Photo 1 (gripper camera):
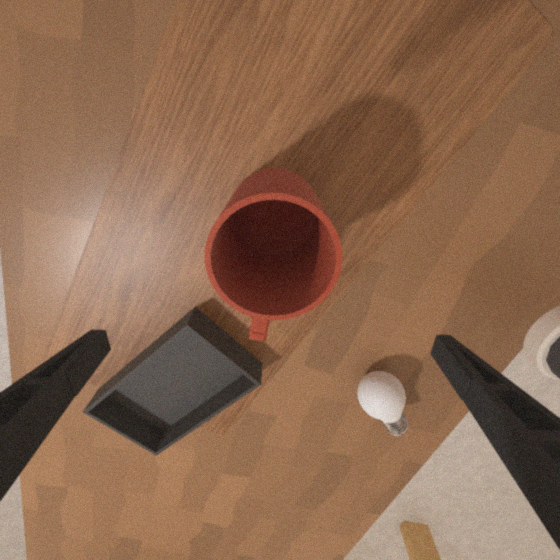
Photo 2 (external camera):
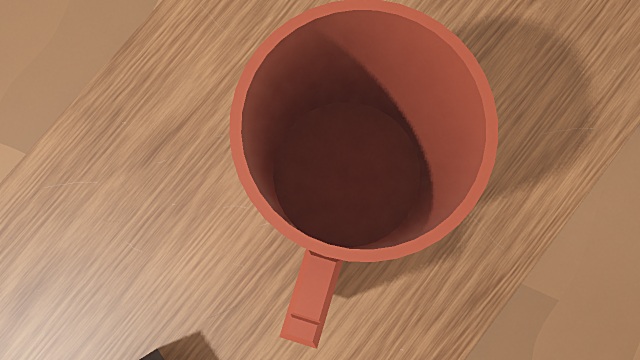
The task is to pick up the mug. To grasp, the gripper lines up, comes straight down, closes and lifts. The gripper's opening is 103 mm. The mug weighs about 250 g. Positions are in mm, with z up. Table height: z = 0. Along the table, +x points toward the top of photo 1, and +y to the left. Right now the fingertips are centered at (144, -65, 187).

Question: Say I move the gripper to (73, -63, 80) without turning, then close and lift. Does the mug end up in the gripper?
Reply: Yes

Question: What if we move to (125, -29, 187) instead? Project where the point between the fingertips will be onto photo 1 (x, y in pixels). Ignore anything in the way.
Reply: (166, 387)

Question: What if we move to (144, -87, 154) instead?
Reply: (325, 291)

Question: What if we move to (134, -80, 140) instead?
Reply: (305, 296)

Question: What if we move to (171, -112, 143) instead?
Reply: (388, 220)

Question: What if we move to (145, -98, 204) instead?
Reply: (393, 376)

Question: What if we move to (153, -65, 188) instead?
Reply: (272, 321)

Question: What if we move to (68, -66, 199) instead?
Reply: (274, 515)

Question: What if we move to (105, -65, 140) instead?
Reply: (274, 344)
